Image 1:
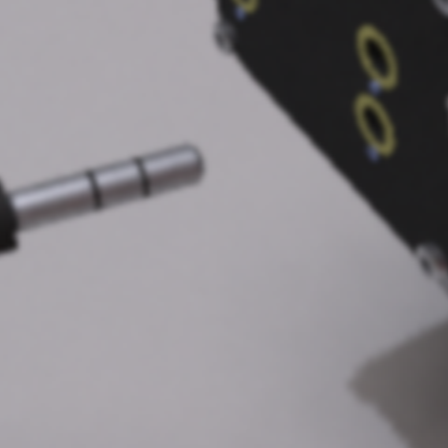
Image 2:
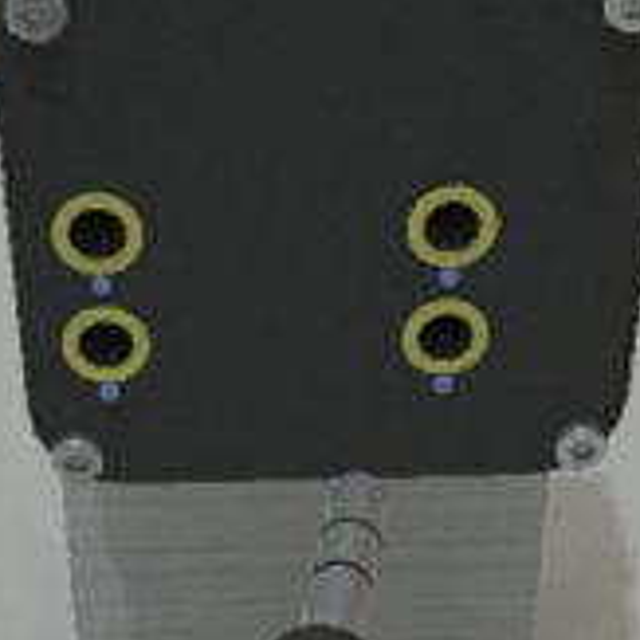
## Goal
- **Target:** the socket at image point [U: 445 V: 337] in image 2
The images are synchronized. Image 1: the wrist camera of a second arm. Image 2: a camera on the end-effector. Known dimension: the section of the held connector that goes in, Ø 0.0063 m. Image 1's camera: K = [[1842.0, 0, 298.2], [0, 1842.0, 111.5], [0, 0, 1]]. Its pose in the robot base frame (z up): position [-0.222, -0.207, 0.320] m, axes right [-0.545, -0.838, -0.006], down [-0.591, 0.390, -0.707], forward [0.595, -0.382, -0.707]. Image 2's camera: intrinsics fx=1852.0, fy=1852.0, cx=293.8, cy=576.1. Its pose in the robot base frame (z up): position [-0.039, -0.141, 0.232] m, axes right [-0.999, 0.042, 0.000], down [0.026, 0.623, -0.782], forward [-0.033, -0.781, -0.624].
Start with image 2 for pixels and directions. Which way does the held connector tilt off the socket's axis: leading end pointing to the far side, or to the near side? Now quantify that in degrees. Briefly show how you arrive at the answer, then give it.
Leading end at (360, 493)
20 mm back along its center line: (337, 607)
If it were straight, that would be at (375, 615)
The difference has a component of 11.5 px to the near side
At about 7.98 px/mm, that's 11.5 / 7.98 = 1.4 mm
Its tail end leans asin(1.4 / 20) = 4° that way, so its leading end points to the far side
=> Far side, 4°

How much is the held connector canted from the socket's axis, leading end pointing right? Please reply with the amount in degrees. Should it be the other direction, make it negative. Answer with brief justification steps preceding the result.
Leading end at (360, 493)
20 mm back along its center line: (337, 607)
If it were straight, that would be at (375, 615)
The difference has a component of 36.0 px left
At about 10.37 px/mm, that's 36.0 / 10.37 = 3.5 mm
Its tail end leans asin(3.5 / 20) = 10° that way, so its leading end points right
=> 10

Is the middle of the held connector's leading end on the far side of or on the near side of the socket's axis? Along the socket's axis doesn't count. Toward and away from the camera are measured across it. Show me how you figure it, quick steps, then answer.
Image 2: leading end at (360, 493), socket at (445, 337)
Image 1: leading end at (199, 161), socket at (374, 124)
Let g be the gap along the axis, d the offset away from image 2's camera, and s the offset to the right in image 2
s ≈ -11.8 mm
In image 2 it looks 14.1 mm out along the axis: 0.53 g + 0.85 d + 0.04 s = 14.1
In image 1 it looks 26.3 mm out along the axis: 0.91 g + 0.28 d - 0.31 s = 26.3
Solving: g = 24.3 mm, d = 2.0 mm
=> Far side
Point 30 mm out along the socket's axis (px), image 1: (204, 206)
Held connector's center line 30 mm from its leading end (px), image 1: (7, 213)
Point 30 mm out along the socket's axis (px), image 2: (476, 492)
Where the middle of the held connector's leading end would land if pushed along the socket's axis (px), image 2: (345, 369)
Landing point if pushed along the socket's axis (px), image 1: (333, 99)

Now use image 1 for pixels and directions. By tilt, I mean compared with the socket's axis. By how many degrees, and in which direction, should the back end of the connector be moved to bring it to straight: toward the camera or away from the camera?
5°, toward the camera

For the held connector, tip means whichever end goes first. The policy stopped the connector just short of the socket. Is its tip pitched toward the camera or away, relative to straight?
Its tip is pitched toward the camera.
